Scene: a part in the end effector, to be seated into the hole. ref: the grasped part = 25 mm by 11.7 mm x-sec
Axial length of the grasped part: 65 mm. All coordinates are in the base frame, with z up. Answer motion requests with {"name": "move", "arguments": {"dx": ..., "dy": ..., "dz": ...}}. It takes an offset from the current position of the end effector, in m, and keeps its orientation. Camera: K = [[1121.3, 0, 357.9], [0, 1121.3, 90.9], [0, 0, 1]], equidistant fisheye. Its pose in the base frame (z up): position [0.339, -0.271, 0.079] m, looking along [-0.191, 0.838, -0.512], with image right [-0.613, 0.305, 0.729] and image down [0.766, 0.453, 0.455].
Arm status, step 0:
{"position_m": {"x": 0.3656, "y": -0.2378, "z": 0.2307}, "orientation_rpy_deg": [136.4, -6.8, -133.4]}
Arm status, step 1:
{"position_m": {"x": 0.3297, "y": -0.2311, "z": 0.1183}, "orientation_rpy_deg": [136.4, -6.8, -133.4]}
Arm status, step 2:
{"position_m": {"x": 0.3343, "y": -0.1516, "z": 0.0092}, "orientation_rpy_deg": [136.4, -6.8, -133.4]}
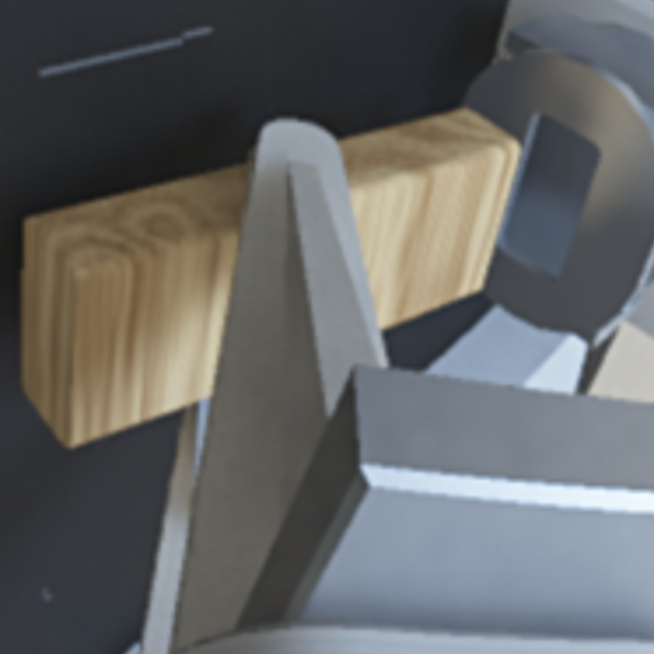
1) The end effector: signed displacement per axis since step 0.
{"x": -0.0313, "y": 0.0862, "z": -0.2215}

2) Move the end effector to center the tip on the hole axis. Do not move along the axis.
{"name": "move", "arguments": {"dx": 0.0004, "dy": 0.0005, "dz": 0.0062}}

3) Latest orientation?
[136.4, -6.8, -133.4]
